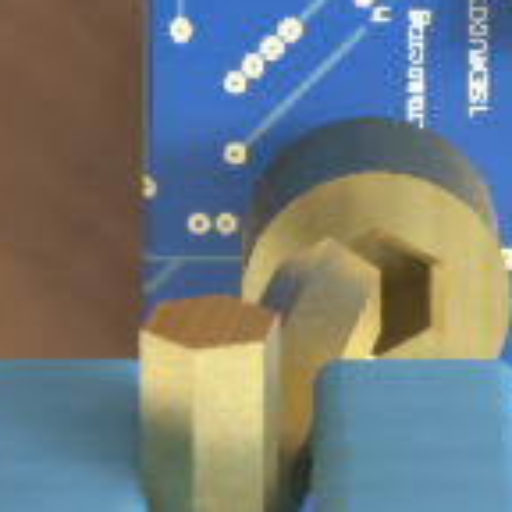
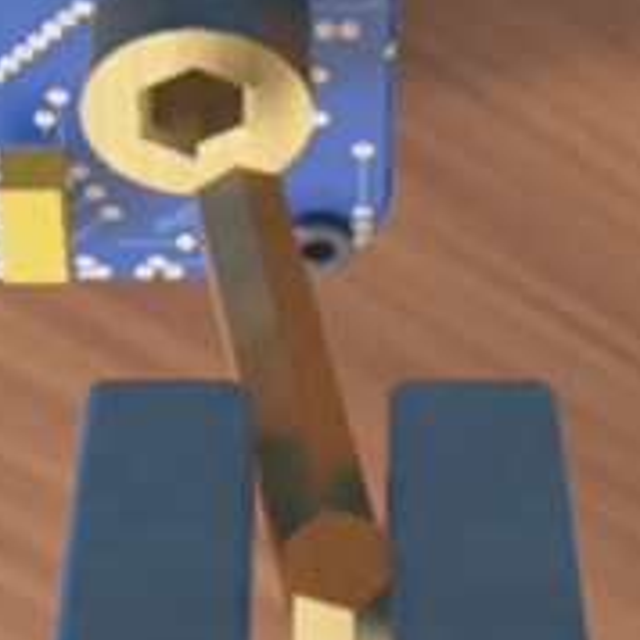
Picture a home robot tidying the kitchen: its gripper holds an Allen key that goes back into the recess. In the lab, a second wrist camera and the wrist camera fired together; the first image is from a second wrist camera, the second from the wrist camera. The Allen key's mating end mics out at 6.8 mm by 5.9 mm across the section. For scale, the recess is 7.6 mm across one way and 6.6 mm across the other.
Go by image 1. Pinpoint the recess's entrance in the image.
(376, 301)
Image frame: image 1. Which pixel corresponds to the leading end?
(331, 292)
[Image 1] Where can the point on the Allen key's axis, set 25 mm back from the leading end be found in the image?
(235, 487)
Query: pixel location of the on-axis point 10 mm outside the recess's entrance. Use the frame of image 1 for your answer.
(385, 377)
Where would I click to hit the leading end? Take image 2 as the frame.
(236, 194)
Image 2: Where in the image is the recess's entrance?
(196, 114)
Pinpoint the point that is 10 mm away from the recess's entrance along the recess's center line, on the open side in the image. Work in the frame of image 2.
(190, 226)
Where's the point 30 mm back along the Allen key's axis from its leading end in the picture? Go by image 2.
(336, 584)
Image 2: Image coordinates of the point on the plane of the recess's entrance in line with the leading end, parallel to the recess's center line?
(238, 141)
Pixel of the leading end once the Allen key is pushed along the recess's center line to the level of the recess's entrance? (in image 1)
(328, 258)
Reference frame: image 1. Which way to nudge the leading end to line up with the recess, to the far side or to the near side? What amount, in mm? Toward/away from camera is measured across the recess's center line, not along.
Far side, 2.9 mm
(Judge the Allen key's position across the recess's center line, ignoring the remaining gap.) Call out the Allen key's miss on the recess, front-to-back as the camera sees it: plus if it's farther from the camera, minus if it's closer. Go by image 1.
-2.9 mm
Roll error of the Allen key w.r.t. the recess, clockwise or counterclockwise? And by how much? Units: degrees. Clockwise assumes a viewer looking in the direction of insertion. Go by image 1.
0°
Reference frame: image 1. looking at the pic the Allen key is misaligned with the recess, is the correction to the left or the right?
to the right
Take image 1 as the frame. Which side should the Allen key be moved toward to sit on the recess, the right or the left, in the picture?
right
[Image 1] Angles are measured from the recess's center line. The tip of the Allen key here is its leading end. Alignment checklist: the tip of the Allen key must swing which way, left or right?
left
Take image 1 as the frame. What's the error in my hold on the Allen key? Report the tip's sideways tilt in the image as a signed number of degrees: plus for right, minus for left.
13°
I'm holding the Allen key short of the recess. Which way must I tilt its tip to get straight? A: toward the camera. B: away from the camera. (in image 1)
A
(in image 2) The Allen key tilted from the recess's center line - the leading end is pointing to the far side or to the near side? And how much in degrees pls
Near side, 1°
